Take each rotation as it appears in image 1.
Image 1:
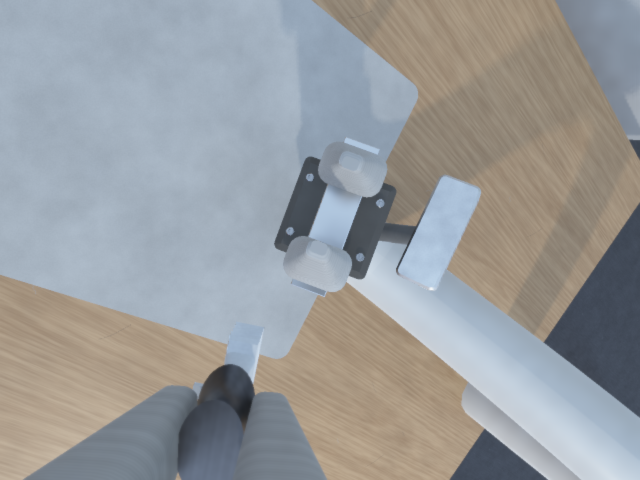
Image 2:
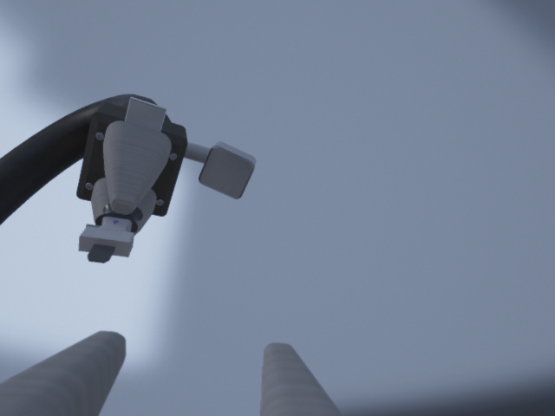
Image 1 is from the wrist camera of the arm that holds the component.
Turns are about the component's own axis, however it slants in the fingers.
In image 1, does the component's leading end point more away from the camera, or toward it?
Away
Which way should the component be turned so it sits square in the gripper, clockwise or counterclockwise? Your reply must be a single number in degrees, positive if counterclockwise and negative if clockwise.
7
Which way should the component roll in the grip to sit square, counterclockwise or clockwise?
Counterclockwise
